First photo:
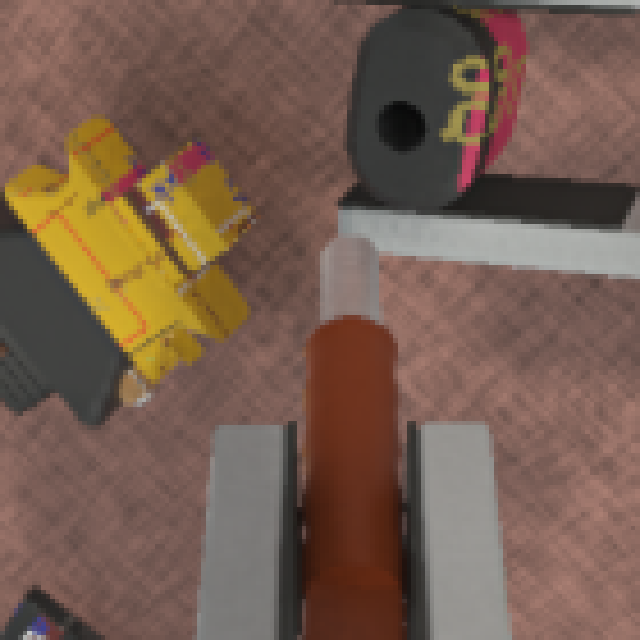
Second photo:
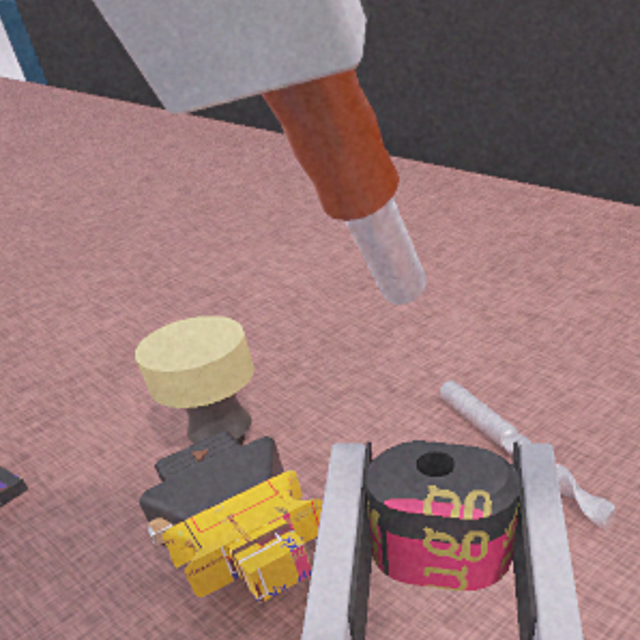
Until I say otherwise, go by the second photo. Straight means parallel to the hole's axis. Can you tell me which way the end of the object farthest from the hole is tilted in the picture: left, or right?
Left
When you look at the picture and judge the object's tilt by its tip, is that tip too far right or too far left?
The tip is too far right.
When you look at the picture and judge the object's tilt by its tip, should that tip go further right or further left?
The tip should go further left.
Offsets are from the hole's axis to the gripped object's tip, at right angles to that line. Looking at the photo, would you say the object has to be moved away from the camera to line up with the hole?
Yes
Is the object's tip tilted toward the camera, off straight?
No.
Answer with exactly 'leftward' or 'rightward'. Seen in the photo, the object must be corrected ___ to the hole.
rightward
